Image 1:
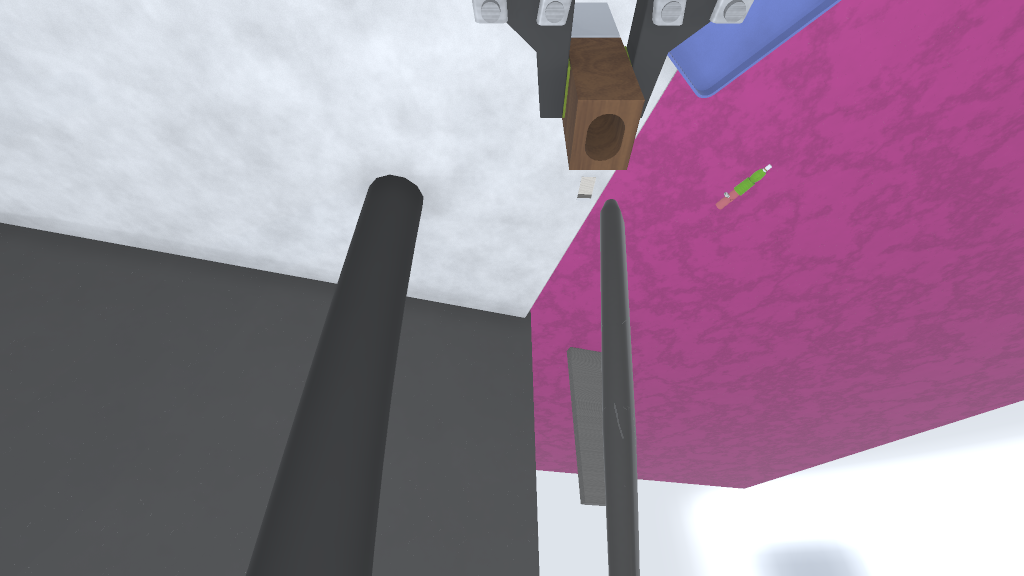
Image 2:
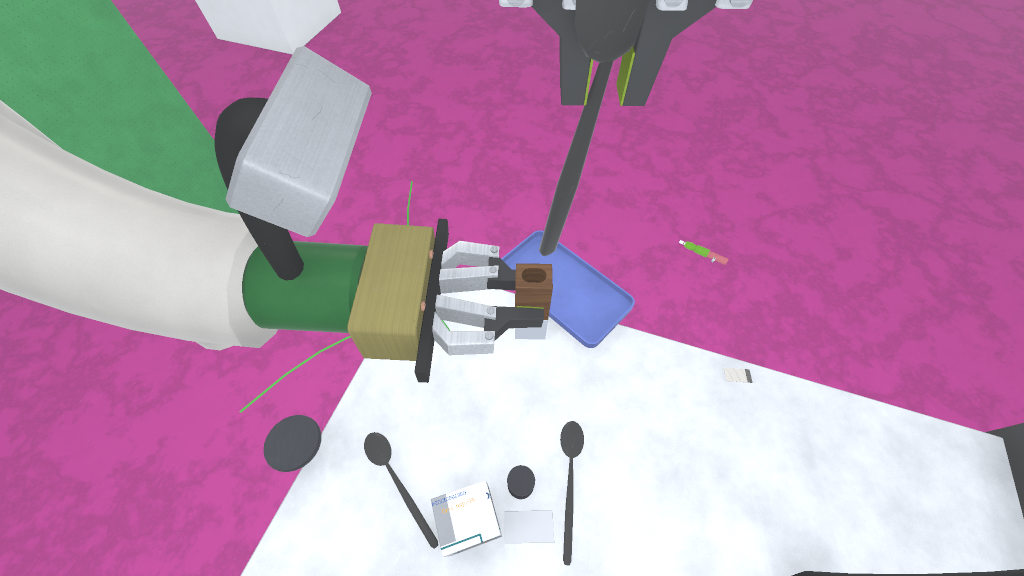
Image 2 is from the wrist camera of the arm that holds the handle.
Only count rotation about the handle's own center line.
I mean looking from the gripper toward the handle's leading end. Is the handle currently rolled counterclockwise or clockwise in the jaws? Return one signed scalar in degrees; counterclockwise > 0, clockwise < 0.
23.0
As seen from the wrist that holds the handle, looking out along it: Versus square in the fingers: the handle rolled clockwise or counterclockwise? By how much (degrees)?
Counterclockwise, 23.0°
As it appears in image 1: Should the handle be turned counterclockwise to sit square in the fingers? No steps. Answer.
No
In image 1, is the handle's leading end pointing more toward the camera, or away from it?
Away
